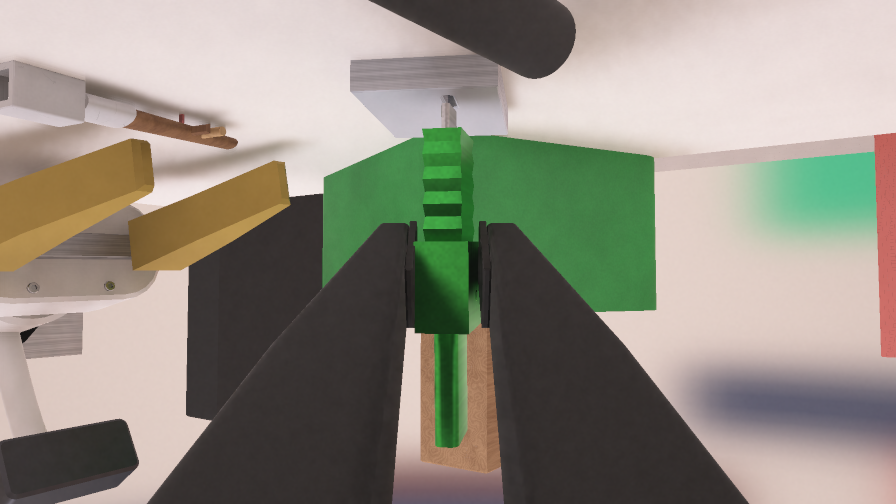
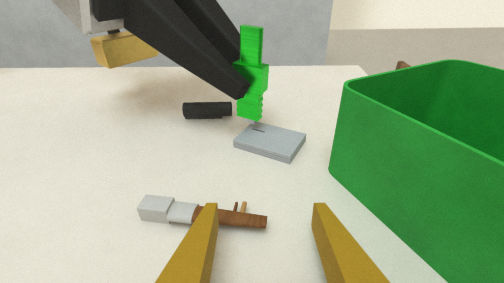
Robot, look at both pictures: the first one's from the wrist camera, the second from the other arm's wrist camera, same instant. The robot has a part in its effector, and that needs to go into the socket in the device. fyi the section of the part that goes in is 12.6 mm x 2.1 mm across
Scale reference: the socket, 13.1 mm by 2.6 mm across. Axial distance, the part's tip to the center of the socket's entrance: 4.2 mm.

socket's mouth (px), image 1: [449, 102]
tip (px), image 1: [449, 107]
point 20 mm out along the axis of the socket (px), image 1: [449, 176]
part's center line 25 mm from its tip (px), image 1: [449, 206]
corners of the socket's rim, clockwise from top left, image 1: [441, 96], [451, 95], [457, 108], [448, 109]
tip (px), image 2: [249, 122]
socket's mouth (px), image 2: [258, 129]
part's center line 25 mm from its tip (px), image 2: [249, 98]
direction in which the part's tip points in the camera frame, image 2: [-0.03, 0.82, 0.58]
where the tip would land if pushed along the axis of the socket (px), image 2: [249, 126]
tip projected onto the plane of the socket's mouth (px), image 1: [449, 91]
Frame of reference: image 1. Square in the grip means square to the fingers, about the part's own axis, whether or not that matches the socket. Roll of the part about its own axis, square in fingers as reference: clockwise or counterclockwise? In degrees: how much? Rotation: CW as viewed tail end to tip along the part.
9.9° counterclockwise
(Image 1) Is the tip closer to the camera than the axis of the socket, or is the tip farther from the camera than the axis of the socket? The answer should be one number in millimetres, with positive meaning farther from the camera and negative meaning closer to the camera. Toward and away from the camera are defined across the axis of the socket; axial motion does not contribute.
-10.6
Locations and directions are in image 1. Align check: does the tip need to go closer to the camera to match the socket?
no
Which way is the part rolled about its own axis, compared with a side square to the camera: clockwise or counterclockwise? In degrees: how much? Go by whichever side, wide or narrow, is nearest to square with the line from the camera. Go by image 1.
9.7° counterclockwise
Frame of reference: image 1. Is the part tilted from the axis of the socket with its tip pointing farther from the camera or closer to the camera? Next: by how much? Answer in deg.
3.4° closer
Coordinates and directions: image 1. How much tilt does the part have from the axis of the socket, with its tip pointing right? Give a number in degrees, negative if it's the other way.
-0.5
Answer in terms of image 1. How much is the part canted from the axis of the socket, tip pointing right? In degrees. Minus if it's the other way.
-0.5
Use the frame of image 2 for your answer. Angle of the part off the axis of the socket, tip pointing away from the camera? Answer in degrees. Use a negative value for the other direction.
1.6
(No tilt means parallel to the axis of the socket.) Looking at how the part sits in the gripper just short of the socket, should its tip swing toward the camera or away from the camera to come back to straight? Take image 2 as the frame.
Its tip should swing 1.6° toward the camera.
